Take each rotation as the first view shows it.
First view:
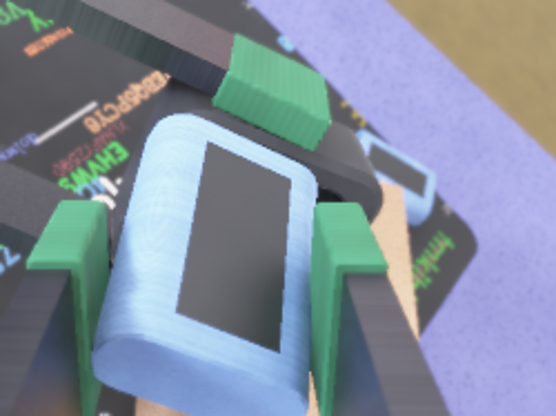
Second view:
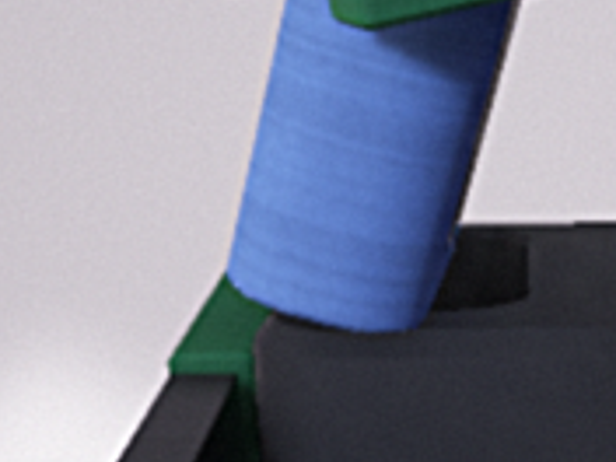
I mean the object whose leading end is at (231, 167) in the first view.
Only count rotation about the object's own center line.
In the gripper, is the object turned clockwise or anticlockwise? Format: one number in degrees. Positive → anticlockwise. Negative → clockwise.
-27
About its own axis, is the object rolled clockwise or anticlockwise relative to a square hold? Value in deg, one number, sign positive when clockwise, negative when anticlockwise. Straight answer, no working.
27
